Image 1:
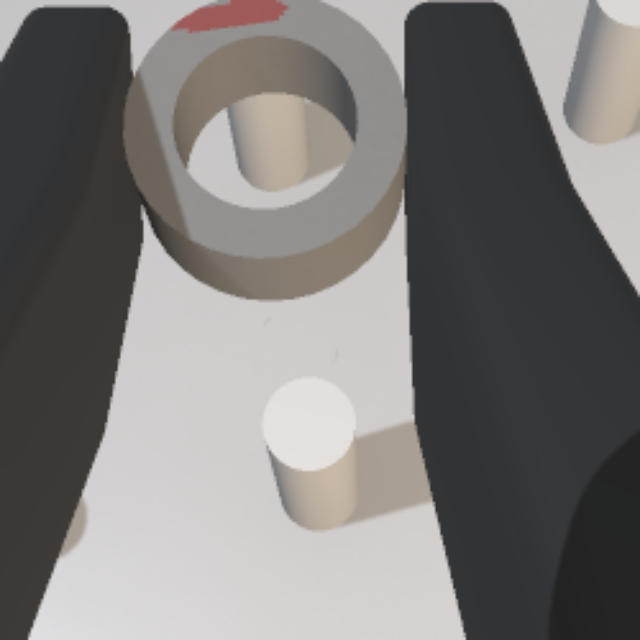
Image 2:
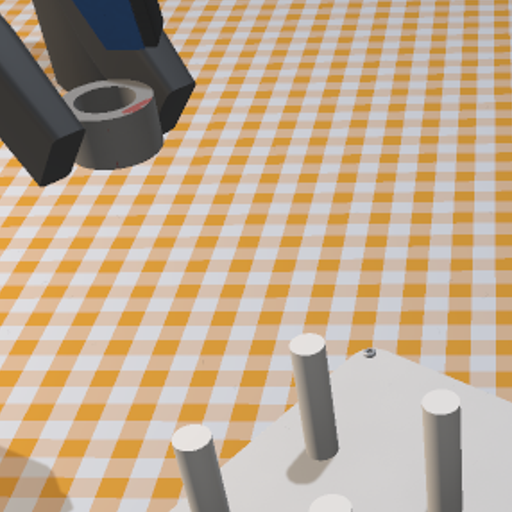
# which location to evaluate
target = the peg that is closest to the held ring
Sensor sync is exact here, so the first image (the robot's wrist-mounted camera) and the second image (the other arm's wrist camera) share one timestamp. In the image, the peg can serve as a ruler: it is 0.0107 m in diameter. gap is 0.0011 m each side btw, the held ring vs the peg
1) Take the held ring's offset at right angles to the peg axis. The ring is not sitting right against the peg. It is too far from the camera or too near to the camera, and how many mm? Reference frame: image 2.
Too near to the camera, by 0.7 mm.
